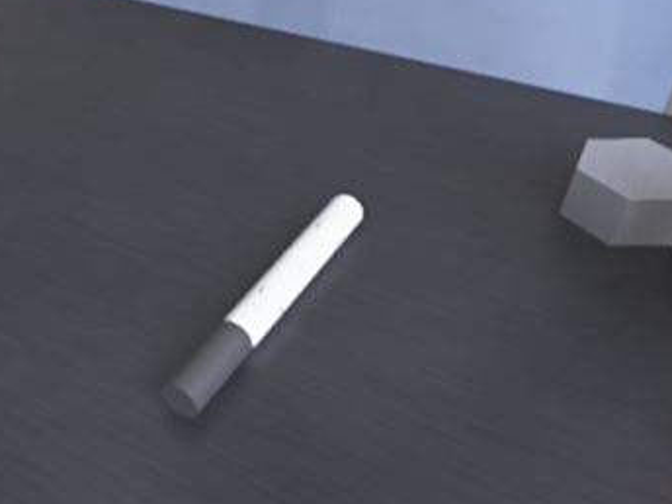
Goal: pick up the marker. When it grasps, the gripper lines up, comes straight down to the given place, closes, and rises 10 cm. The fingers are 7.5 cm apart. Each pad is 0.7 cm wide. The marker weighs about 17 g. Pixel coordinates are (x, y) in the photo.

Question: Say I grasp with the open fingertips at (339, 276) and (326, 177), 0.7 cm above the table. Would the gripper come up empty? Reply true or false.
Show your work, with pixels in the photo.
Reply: Way in: clear.
The fingers overlap it by 0.9 cm from their tips.
They only catch its edge, so the first finger pushes it aside.
Answer: true
